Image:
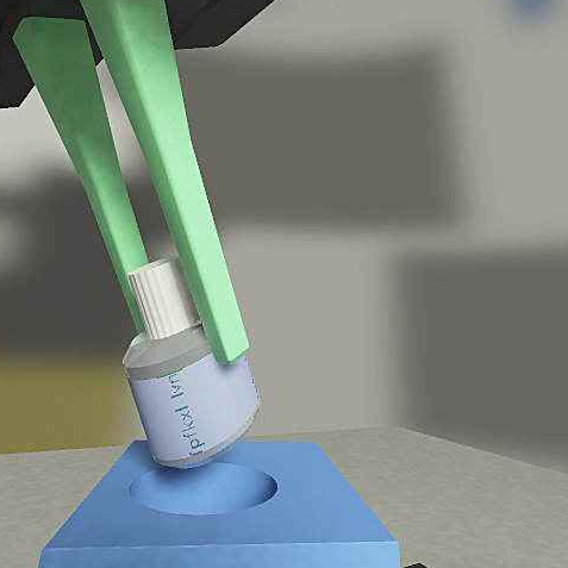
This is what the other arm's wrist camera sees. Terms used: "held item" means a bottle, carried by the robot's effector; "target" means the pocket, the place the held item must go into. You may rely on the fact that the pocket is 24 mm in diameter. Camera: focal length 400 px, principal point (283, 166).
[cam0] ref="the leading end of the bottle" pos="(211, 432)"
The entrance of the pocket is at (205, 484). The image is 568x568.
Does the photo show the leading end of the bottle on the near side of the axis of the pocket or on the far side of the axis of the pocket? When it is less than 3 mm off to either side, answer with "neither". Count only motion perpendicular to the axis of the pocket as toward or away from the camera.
far side
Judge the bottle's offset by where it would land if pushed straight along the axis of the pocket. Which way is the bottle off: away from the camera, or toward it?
away
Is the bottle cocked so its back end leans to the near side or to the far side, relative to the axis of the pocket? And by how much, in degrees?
near side, 18.8°
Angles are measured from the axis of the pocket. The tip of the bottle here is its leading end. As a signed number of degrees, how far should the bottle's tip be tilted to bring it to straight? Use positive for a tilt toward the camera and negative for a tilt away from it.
+18.8°
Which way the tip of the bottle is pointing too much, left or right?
It points too much to the right.
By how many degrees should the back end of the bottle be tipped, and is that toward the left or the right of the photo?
23.3°, toward the right.
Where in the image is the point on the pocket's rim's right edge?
(277, 483)
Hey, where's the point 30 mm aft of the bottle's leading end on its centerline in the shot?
(160, 278)
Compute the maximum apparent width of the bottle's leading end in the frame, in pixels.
98 px
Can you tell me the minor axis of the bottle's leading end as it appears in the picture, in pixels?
46 px
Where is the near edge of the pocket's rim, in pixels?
(202, 514)
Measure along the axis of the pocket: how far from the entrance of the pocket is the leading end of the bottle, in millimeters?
6.1 mm
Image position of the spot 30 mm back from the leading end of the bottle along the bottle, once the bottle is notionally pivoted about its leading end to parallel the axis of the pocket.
(225, 267)
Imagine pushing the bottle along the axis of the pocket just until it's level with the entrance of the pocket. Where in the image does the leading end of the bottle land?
(207, 472)
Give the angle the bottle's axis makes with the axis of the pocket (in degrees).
29.6°
